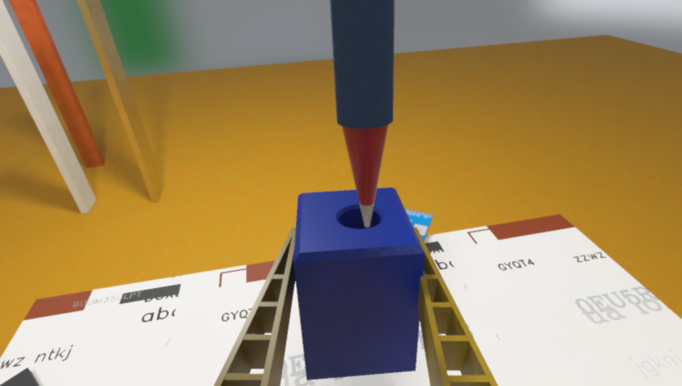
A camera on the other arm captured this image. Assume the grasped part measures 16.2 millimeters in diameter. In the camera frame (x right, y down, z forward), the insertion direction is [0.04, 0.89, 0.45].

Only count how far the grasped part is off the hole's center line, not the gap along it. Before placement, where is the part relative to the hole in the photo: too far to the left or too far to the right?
It's too far to the right.

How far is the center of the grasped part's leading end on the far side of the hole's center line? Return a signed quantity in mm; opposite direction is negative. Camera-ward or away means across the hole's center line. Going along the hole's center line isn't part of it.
-24

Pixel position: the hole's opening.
(359, 216)

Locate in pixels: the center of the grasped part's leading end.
(367, 226)

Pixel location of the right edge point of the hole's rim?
(380, 215)

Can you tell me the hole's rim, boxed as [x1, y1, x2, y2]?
[338, 205, 380, 227]

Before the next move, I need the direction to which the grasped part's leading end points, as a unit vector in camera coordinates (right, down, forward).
[0.05, 0.90, 0.44]

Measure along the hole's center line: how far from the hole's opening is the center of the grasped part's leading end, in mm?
10 mm

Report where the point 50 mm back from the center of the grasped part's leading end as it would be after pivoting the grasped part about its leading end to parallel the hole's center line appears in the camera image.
(366, 68)

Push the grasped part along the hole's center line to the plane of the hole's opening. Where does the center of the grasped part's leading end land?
(367, 251)
